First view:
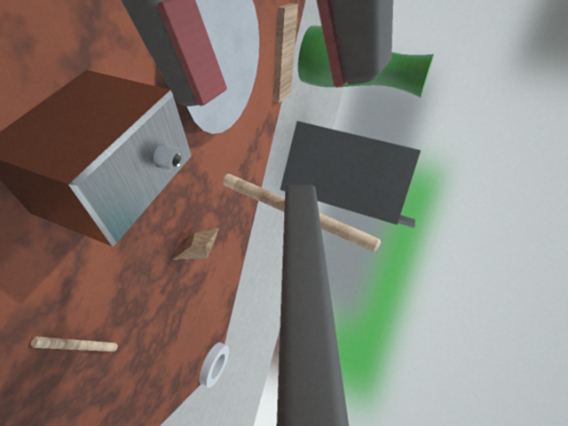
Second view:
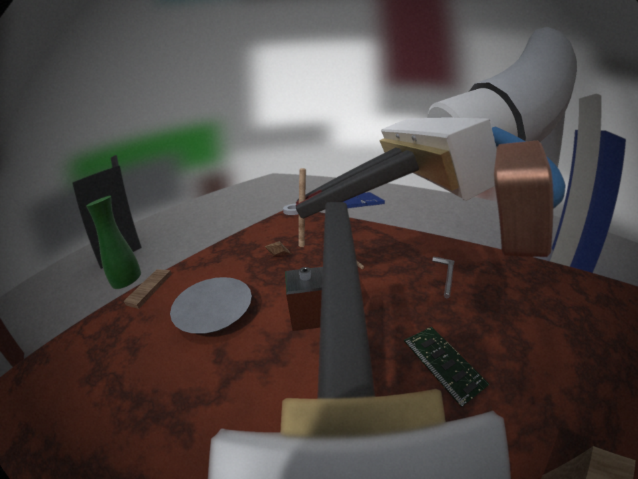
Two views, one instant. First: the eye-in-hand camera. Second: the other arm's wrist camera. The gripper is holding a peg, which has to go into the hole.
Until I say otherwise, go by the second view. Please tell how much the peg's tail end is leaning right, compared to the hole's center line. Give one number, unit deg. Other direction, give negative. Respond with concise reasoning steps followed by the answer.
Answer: Tip at (301, 246)
50 mm back along its center line: (302, 186)
If it were straight, that would be at (296, 187)
The difference has a component of 5.8 px right
At about 1.31 px/mm, that's 5.8 / 1.31 = 4.4 mm
Its tail end leans asin(4.4 / 50) = 5° that way, so its tip points left
=> 5
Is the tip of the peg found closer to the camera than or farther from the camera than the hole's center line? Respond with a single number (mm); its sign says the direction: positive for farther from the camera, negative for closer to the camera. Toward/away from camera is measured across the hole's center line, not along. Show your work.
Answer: The second view: tip at (301, 246), hole at (304, 270)
The first view: tip at (225, 178), hole at (176, 160)
Let g be the gap along the axis, d the offset away from the second view's camera, and s the offset to the right in the second view
s ≈ -0.8 mm
In the second view it looks 19.7 mm out along the axis: 0.84 g + 0.54 d = 19.7
In the first view it looks 1.5 mm across the axis (down is positive): 0.66 d + 0.75 s = 1.5
Solving: g = 21.4 mm, d = 3.2 mm
=> 3.2
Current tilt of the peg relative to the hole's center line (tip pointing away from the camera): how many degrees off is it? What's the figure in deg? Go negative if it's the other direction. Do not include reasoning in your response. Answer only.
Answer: -4
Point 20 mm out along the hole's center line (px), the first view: (219, 173)
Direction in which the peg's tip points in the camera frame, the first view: [-0.87, -0.39, 0.29]
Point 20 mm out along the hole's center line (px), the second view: (302, 249)
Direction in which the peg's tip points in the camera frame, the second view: [-0.04, 0.93, 0.38]
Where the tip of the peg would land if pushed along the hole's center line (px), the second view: (303, 268)
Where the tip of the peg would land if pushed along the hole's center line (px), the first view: (179, 165)
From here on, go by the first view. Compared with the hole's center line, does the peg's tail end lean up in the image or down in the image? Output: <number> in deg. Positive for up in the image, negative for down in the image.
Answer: -6
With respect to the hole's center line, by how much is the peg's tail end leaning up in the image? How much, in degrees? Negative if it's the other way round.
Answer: -6
